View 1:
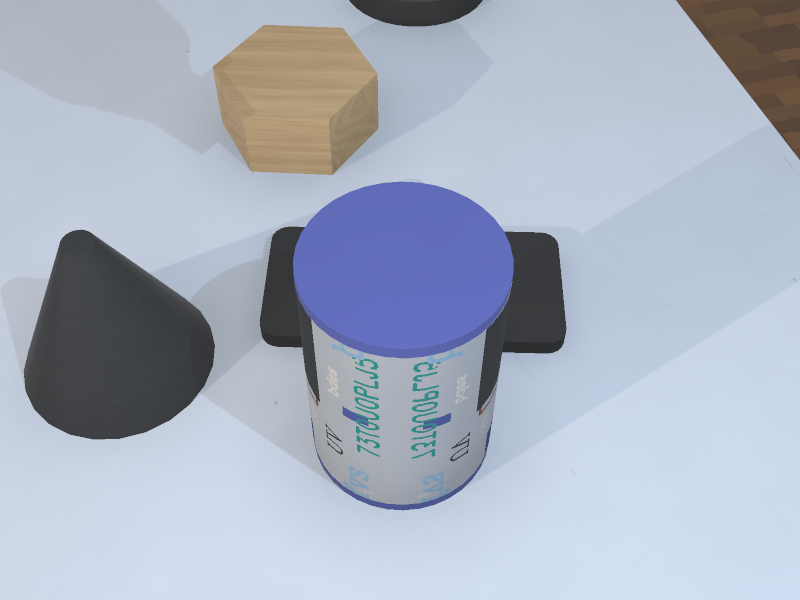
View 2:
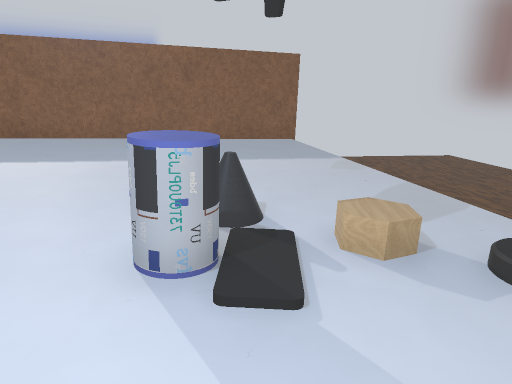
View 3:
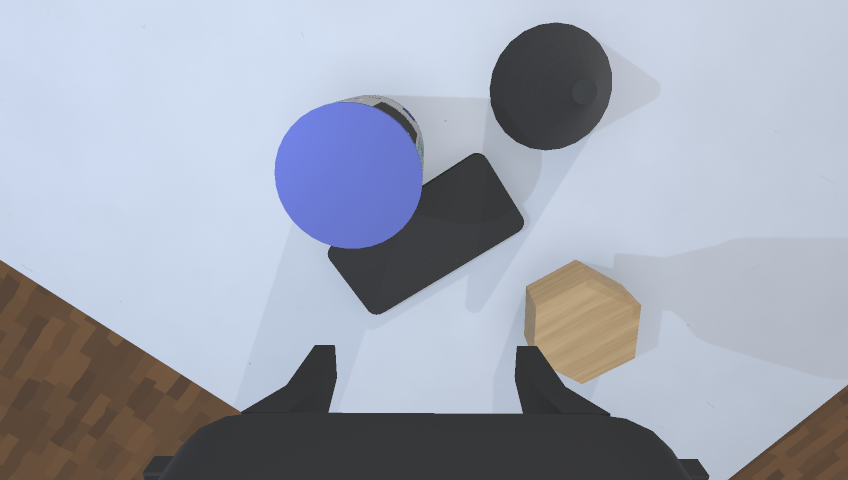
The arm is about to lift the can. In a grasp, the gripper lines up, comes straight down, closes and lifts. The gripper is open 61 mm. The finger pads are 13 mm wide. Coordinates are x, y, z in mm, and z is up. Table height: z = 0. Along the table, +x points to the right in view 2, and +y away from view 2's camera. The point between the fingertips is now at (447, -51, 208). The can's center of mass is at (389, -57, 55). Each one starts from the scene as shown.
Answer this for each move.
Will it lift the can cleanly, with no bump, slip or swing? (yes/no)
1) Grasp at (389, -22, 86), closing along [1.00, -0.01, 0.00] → no
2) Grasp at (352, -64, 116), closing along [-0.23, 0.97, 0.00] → no
